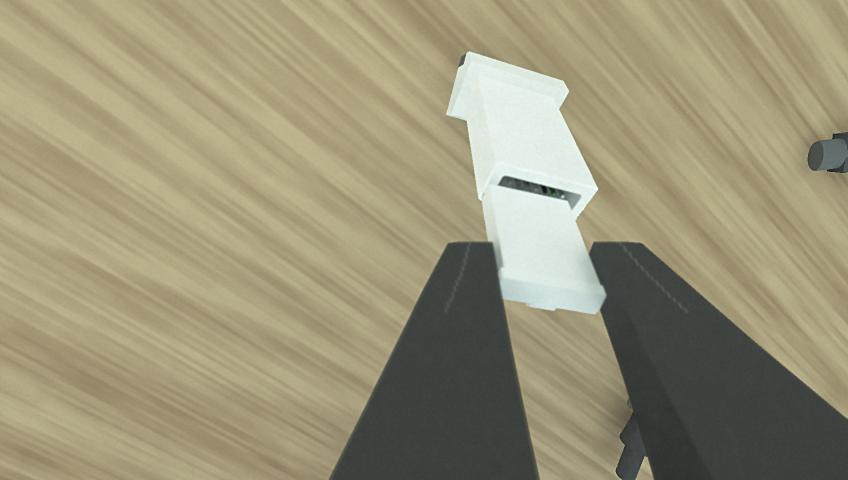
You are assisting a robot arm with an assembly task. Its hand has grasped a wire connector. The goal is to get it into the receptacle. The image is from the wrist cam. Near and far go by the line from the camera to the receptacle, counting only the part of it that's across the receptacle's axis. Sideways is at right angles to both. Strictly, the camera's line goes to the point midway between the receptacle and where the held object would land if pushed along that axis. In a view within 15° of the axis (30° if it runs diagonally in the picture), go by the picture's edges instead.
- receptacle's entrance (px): (538, 194)
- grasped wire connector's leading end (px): (524, 200)
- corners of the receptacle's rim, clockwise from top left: (503, 174), (583, 195), (570, 213), (492, 194)
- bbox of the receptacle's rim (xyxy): [492, 174, 583, 213]
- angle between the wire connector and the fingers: 0.0°
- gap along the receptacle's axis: 1 mm
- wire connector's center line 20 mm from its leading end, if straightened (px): (545, 276)
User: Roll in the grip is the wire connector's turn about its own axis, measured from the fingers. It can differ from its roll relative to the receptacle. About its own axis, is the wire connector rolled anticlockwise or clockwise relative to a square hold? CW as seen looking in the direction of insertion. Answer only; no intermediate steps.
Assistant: clockwise
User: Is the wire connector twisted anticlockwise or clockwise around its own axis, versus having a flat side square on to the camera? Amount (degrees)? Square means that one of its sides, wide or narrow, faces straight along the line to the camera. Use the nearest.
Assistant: clockwise, 35.7°
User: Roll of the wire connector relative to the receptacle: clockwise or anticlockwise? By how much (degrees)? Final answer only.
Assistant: anticlockwise, 1.9°
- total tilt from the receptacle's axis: 0.0°
